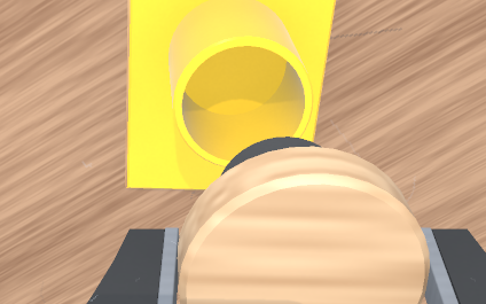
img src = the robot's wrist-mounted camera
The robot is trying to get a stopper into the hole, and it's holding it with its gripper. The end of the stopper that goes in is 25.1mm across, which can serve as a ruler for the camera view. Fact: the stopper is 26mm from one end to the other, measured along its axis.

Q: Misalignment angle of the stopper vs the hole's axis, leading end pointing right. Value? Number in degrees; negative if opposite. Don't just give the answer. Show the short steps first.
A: Leading end at (280, 196)
20 mm back along its center line: (299, 265)
If it were straight, that would be at (301, 265)
The difference has a component of 1.9 px left
At about 6.96 px/mm, that's 1.9 / 6.96 = 0.3 mm
Its back end leans asin(0.3 / 20) = 1° that way, so its leading end points right
Final answer: +1
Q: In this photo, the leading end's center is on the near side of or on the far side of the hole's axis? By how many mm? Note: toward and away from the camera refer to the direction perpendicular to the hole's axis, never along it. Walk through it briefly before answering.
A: Leading end at (280, 196), hole at (243, 106)
Gap along the axis ≈ 41.2 mm
Pushed straight in, it lands at (250, 98)
Its miss has a component of 5.8 px to the near side
Scale that way ≈ 4.44 px/mm
Offset = 5.8 / 4.44 = 1.3 mm
Final answer: Near side, 1.3 mm
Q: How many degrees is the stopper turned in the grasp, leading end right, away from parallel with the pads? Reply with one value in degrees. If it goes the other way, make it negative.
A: -4
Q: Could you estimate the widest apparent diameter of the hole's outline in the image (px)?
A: 124 px
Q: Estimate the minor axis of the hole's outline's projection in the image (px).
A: 114 px
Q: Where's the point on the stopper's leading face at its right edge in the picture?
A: (343, 178)
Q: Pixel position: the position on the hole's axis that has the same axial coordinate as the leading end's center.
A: (271, 206)
